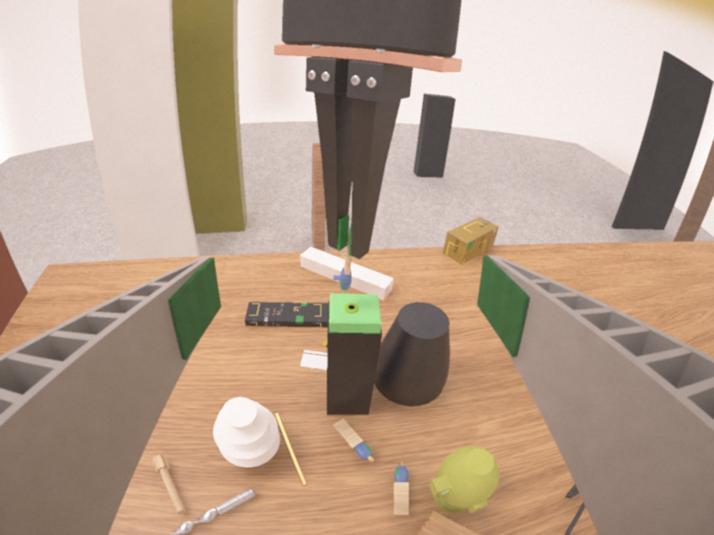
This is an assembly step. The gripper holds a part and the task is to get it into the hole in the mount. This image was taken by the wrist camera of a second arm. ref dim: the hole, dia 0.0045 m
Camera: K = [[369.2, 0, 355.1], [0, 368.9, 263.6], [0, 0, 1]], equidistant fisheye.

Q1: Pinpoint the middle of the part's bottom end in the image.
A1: [343, 292]
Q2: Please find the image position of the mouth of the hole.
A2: [351, 307]
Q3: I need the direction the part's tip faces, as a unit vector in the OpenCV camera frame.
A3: [-0.13, 0.82, 0.55]
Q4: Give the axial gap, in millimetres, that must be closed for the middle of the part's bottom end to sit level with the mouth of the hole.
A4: 9 mm
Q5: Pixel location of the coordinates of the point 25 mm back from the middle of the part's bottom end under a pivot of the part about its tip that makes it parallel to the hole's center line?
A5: [345, 260]
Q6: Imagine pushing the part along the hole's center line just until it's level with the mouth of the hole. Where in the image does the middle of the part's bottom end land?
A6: [343, 303]
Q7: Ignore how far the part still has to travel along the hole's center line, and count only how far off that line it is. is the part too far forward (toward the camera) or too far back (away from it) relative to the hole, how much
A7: too far back, 3 mm
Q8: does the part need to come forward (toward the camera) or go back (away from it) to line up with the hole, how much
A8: forward, 3 mm
